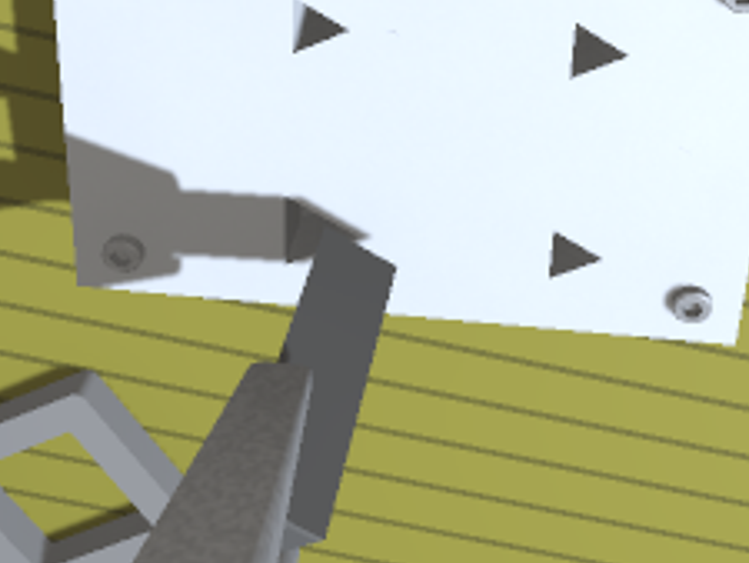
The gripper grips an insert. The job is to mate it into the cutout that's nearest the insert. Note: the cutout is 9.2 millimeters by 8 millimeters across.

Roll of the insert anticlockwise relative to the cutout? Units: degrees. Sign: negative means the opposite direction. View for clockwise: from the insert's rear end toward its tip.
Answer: 0
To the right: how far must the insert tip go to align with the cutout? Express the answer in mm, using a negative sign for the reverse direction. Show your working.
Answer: Tip at (349, 259), cutout at (309, 233)
Gap along the axis ≈ 3.5 mm
Pushed straight in, it lands at (356, 235)
Its miss has a component of 45.6 px to the right
Scale that way ≈ 9.52 px/mm
Offset = 45.6 / 9.52 = 4.8 mm
Answer: -4.8
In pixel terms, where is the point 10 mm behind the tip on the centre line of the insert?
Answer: (325, 337)
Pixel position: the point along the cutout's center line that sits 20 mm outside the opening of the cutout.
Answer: (257, 387)
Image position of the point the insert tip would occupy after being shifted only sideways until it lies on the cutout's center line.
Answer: (301, 256)
